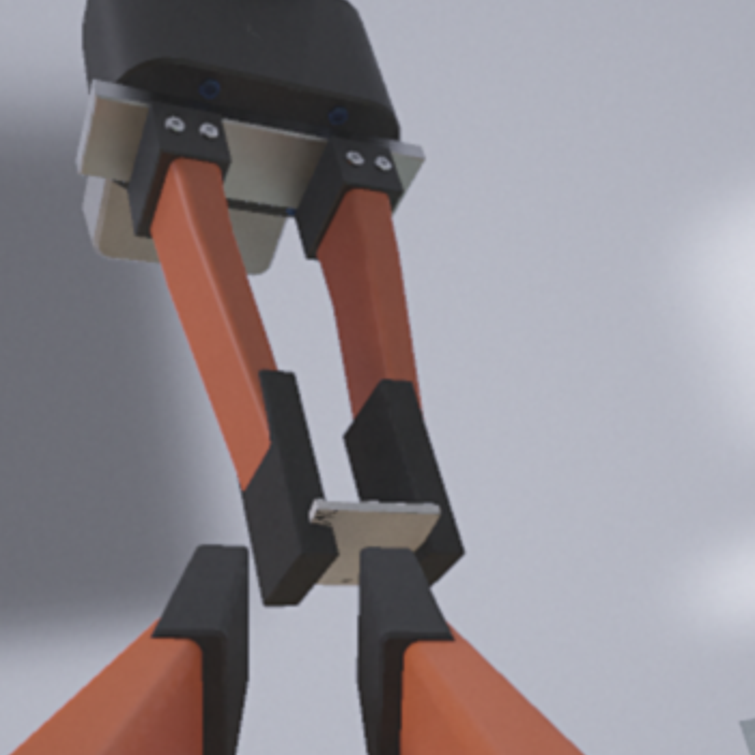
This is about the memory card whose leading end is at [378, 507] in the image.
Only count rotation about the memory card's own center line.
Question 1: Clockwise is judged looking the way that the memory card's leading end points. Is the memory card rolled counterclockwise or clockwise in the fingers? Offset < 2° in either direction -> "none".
Counterclockwise

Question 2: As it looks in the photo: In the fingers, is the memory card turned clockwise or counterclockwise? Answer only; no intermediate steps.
Clockwise
